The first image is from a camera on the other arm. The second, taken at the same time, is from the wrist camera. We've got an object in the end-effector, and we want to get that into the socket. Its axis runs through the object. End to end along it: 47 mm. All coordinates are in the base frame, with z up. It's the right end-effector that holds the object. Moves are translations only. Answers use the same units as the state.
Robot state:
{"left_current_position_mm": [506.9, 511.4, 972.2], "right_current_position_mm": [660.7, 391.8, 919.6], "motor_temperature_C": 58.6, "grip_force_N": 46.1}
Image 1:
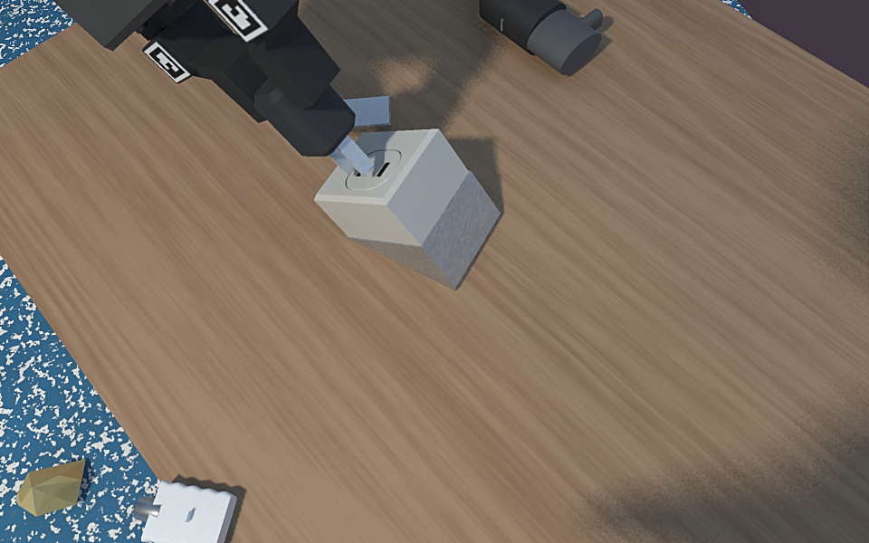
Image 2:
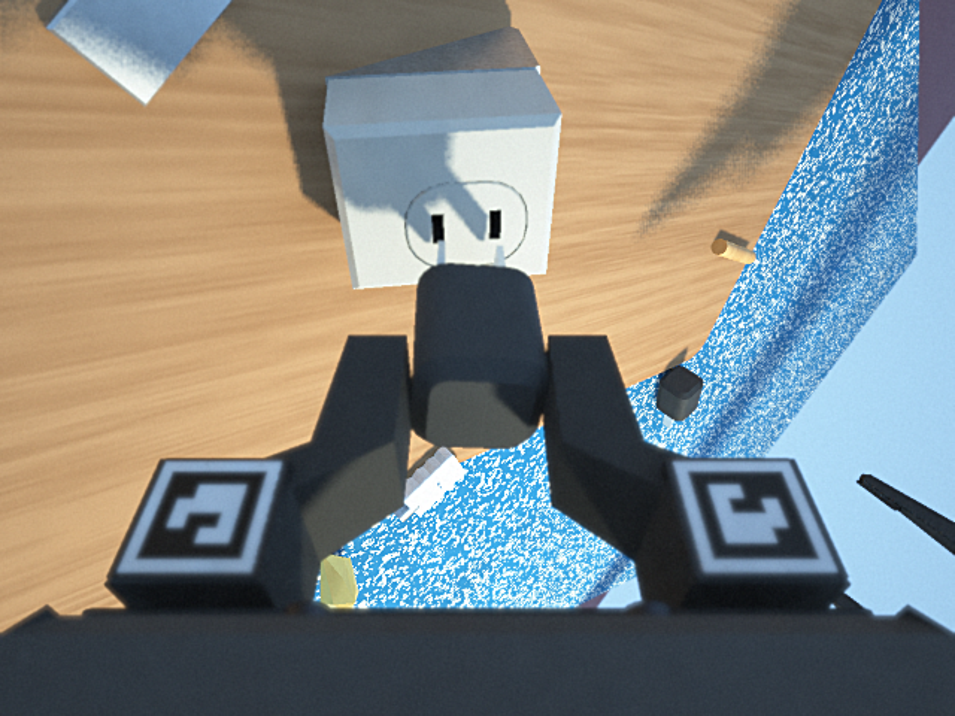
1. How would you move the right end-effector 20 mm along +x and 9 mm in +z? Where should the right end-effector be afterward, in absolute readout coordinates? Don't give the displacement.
[680.7, 391.8, 928.6]

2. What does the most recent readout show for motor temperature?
58.6 C
